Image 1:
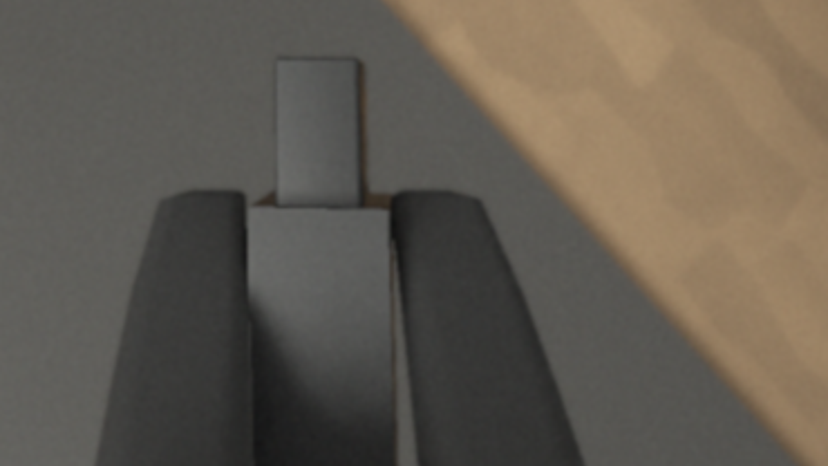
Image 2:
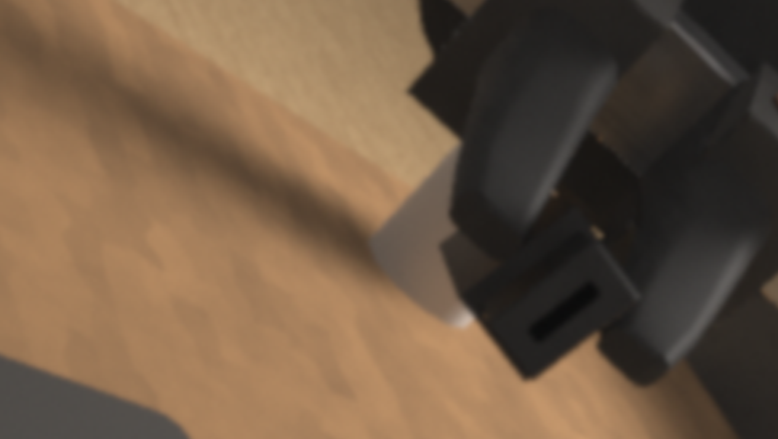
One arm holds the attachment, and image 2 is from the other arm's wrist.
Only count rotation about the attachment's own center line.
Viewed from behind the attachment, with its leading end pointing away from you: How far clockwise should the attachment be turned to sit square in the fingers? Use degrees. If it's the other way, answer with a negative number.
+11
